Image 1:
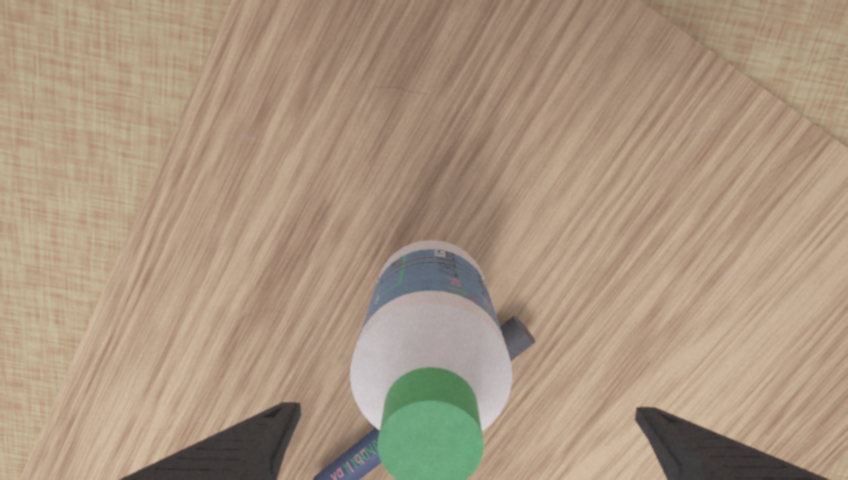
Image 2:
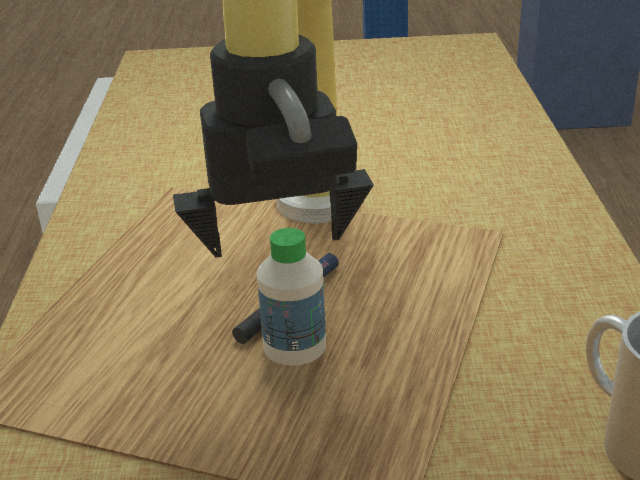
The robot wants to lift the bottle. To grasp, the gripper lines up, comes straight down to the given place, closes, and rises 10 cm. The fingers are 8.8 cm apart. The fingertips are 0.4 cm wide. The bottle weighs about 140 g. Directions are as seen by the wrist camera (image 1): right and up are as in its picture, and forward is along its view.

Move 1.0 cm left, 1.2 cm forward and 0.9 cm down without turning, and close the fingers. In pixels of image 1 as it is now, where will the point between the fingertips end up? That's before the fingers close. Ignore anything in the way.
(429, 427)

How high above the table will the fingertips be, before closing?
9.7 cm

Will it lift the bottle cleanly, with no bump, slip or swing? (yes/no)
yes
